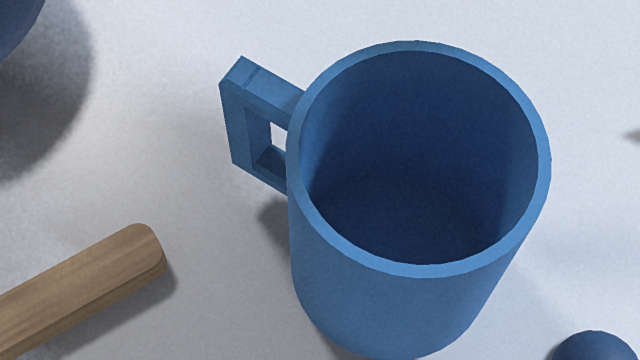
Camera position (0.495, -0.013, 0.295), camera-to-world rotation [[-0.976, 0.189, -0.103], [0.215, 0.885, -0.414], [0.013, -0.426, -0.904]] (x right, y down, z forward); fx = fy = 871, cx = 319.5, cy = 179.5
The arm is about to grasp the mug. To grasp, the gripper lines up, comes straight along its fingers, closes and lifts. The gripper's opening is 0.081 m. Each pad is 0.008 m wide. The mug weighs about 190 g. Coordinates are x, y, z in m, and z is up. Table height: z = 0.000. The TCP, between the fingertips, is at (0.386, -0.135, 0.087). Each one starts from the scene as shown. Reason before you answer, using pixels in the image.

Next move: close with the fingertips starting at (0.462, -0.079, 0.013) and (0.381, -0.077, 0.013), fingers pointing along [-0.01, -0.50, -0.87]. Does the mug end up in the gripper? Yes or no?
Open fingertips: (363, 348) and (598, 304)
Their height above the table: 0.013 m
Way in: a finger hits the mug at (360, 338).
Answer: No

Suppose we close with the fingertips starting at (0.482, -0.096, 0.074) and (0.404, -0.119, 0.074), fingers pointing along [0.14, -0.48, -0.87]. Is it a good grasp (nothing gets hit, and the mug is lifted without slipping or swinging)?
Open fingertips: (290, 246) and (537, 122)
Their height above the table: 0.074 m
Way in: clear.
The fingers overlap it by 0.018 m from their tips.
Width at the pads: 0.070 m
Once gripped, the pads press on it about 5° from head-on.
Weight: about 190 g
Center of mass: (383, 211)
The pads can hold that.
Answer: Yes.

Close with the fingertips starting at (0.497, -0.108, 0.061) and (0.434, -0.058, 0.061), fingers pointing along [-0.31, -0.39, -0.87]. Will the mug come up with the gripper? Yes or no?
Open fingertips: (230, 234) and (493, 358)
Their height above the table: 0.061 m
Way in: clear.
The fingers overlap it by 0.007 m from their tips.
They meet a corner or a slope.
That's too steep for friction to hold.
Answer: No
